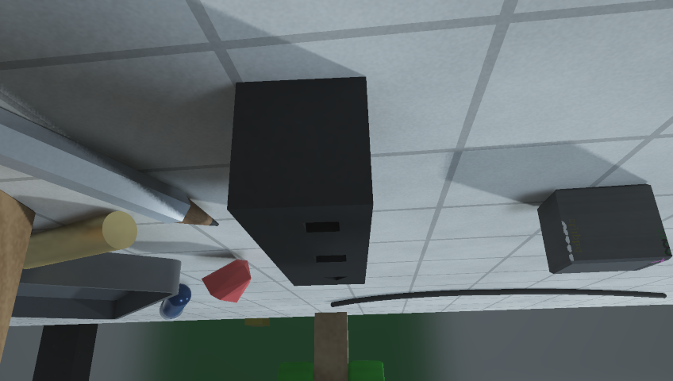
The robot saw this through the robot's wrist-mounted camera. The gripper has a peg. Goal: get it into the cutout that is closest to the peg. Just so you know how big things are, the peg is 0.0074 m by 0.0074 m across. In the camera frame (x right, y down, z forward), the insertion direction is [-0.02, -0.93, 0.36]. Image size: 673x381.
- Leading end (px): (331, 315)
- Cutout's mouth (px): (330, 258)
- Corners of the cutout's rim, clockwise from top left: (313, 255), (345, 254), (346, 261), (316, 262)
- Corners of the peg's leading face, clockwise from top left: (314, 312), (346, 311), (347, 317), (317, 318)
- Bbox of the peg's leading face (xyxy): [314, 311, 347, 318]
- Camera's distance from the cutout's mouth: 11.3 cm
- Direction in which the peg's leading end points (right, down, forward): [-0.01, -0.90, 0.44]
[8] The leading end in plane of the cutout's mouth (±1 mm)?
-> No
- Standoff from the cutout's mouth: 14.3 mm
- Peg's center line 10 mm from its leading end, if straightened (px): (332, 360)
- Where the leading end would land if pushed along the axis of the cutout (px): (330, 255)
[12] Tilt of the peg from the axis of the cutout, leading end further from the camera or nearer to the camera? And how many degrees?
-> Further, 5°
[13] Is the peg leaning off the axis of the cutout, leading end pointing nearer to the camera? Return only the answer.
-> No
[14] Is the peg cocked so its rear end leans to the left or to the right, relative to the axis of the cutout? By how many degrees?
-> Left, 1°
